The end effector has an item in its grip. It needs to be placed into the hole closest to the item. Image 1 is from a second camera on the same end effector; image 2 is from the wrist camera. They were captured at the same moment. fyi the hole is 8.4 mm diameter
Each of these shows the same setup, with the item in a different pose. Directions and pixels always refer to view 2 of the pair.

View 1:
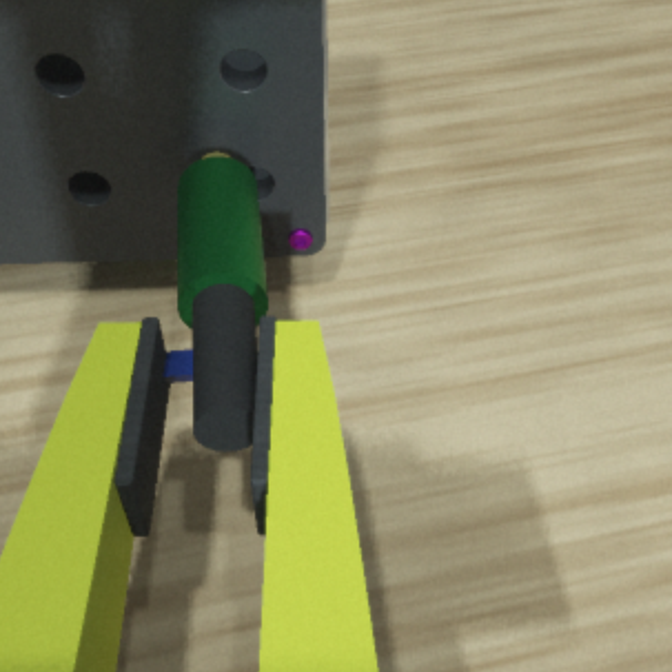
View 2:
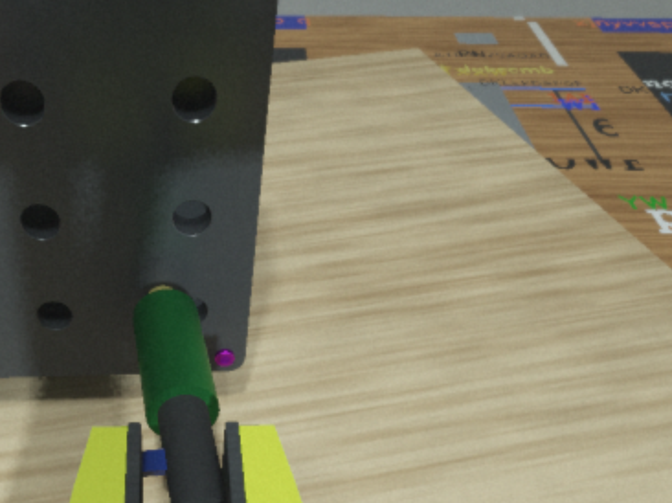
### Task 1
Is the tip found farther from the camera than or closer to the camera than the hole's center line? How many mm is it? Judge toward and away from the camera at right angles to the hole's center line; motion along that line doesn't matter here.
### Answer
closer, 5.0 mm
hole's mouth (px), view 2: (190, 312)

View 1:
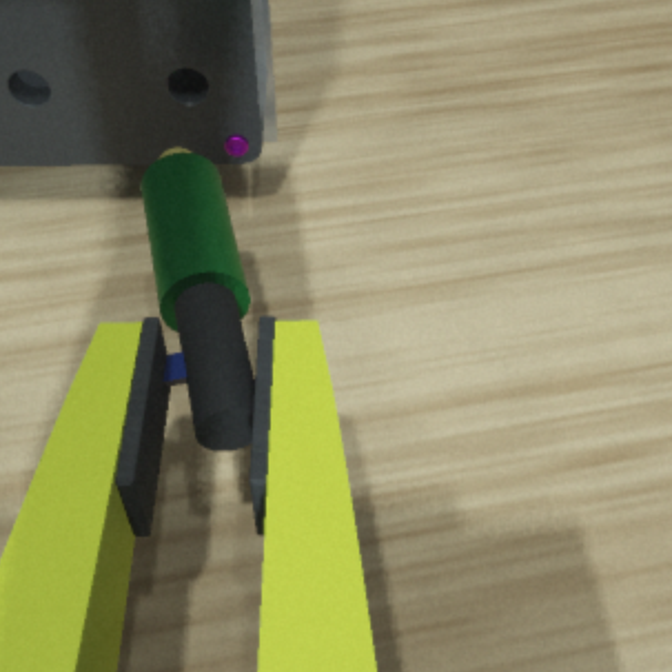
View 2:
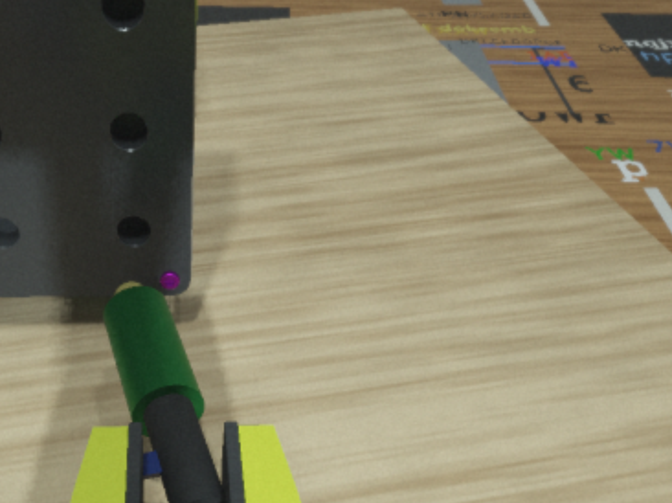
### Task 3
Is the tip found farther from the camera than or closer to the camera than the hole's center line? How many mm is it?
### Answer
farther, 3.6 mm
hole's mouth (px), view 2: (133, 231)

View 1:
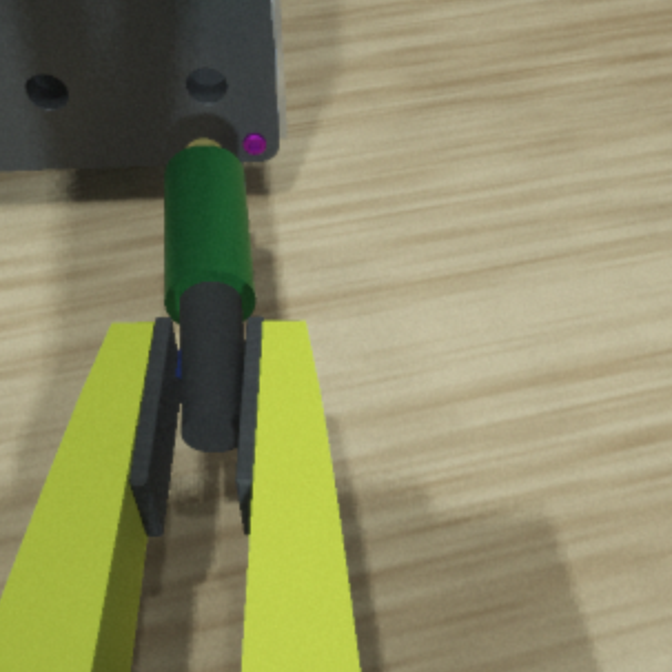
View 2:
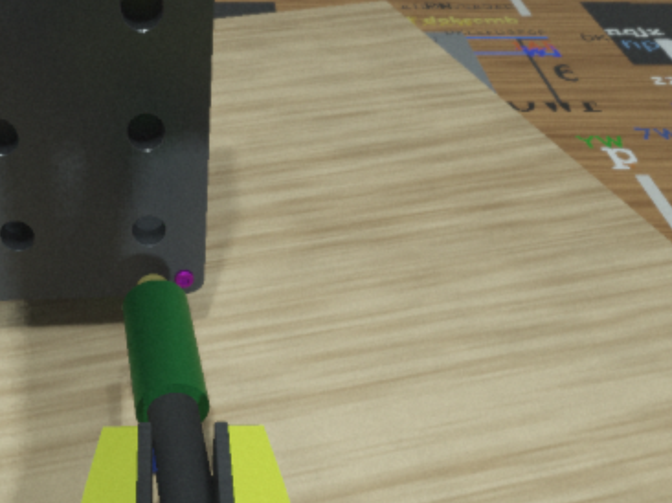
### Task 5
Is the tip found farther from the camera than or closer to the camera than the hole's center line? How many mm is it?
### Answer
farther, 1.8 mm
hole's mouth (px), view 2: (149, 231)

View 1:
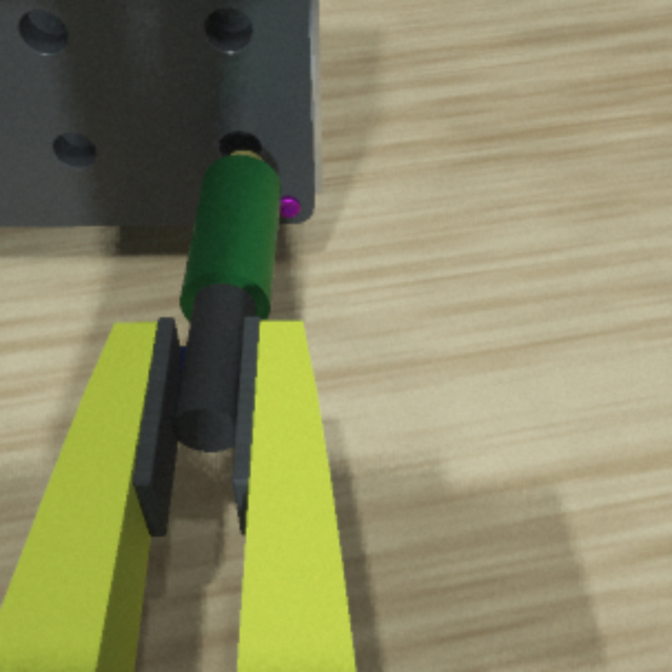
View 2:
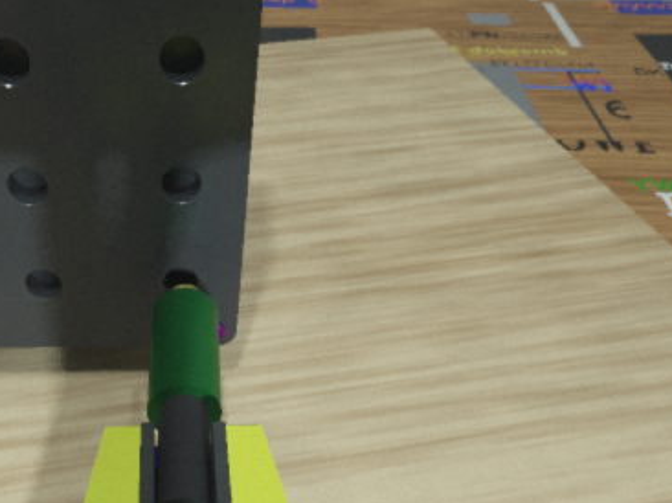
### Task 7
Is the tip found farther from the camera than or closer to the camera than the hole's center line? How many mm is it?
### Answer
farther, 1.2 mm
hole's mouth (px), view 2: (180, 283)
